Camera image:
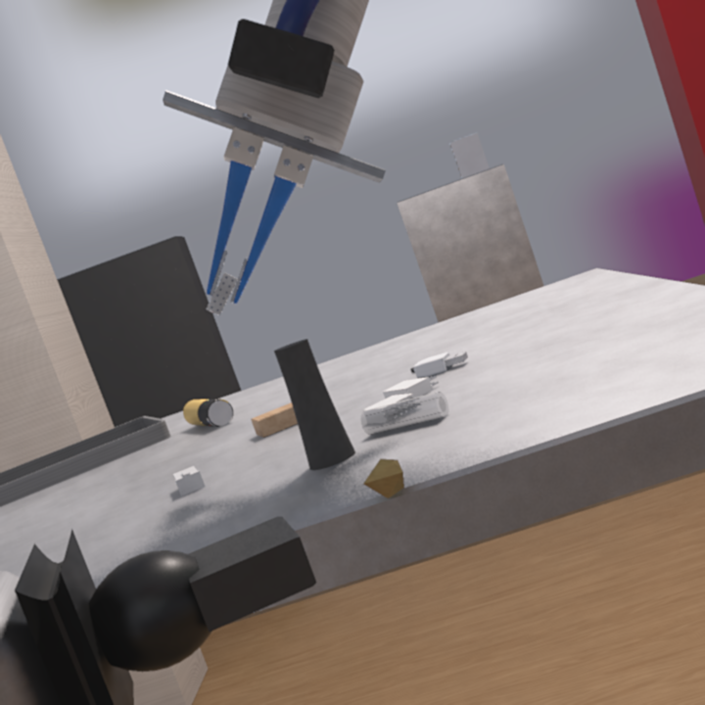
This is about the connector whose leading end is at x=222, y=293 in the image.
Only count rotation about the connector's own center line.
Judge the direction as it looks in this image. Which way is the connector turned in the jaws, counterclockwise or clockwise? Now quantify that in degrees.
8° clockwise
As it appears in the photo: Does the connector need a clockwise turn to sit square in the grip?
No
